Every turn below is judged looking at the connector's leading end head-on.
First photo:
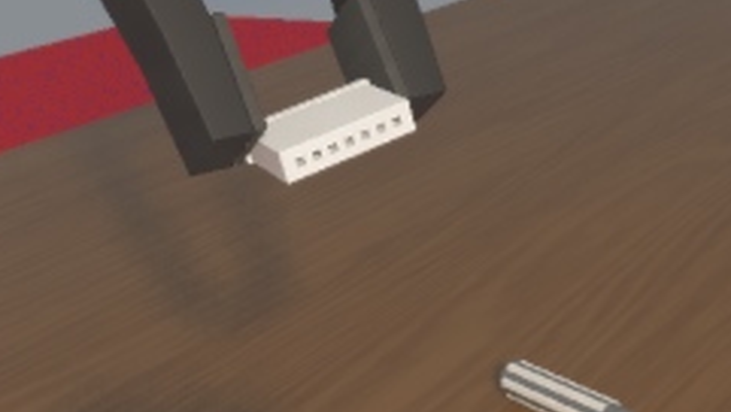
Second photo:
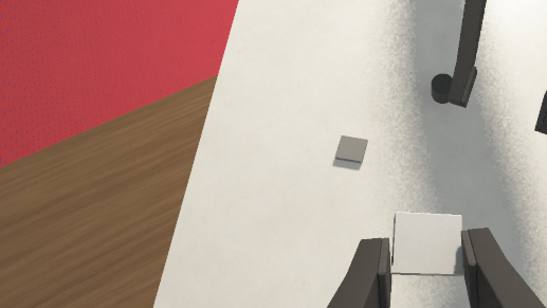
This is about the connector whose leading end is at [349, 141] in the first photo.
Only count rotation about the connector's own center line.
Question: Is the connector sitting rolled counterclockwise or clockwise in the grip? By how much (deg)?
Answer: counterclockwise, 11.5°
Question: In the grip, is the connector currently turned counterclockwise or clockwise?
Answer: counterclockwise
